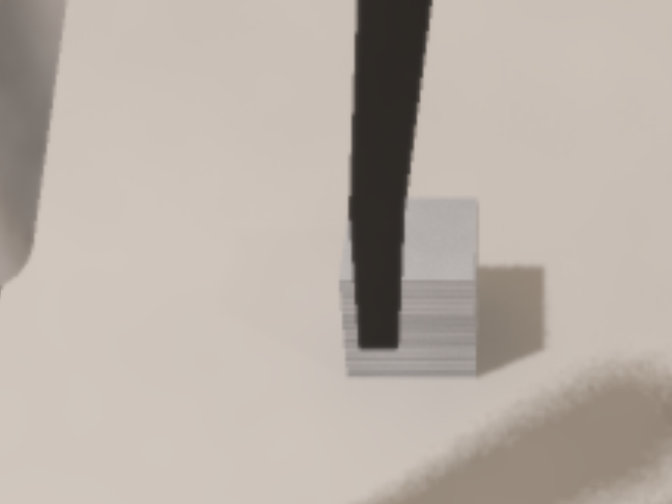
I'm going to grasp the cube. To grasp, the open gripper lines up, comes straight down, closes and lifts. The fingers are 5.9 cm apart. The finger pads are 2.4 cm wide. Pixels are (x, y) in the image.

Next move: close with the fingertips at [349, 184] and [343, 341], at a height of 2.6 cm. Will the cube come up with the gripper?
Yes.
